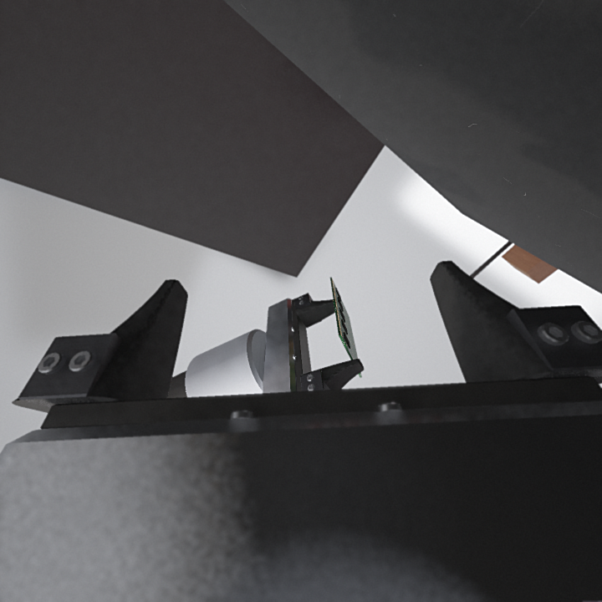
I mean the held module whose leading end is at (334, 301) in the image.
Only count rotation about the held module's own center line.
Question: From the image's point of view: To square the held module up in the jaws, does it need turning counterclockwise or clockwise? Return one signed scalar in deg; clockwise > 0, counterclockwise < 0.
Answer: -5
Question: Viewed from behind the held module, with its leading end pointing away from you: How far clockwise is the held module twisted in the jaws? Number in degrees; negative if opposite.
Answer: -5
